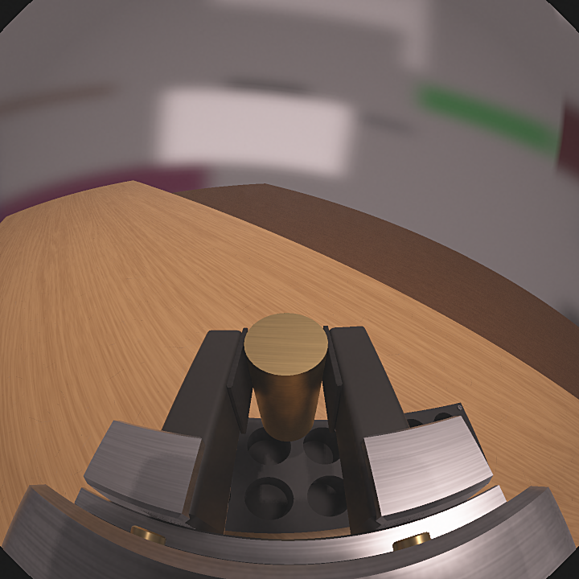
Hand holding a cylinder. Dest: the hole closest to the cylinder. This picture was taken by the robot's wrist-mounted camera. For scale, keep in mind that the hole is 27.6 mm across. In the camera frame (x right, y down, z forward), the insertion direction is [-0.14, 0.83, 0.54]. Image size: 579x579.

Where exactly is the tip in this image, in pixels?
(287, 417)
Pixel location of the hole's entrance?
(269, 445)
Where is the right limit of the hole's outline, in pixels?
(290, 450)
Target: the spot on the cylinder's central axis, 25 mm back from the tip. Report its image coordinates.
(287, 394)
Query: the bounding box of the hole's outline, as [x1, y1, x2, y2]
[247, 426, 291, 465]
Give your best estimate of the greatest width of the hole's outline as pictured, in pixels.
44
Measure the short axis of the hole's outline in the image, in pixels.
38
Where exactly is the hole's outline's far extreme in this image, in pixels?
(274, 427)
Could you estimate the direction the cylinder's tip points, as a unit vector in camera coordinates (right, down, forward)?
[0.01, 0.81, 0.59]
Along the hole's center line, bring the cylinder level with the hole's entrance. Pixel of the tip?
(279, 444)
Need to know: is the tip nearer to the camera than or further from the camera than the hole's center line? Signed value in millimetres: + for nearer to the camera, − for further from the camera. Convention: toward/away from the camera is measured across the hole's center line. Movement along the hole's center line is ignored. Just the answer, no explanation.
-2.6
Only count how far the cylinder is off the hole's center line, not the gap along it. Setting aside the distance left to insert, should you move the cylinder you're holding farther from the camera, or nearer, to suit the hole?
Nearer
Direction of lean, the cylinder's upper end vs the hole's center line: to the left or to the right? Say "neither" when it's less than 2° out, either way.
Left
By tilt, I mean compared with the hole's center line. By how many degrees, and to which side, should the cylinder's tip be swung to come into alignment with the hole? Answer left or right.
7 degrees, left
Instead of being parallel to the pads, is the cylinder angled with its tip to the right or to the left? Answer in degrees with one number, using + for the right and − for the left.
-2
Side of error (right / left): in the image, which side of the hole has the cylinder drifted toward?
Right
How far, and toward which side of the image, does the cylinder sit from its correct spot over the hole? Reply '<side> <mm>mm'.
right 6.0mm
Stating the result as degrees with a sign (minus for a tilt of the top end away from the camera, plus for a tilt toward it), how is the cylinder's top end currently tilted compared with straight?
+5°
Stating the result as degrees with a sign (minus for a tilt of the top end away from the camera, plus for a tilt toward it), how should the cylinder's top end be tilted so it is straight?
-5°
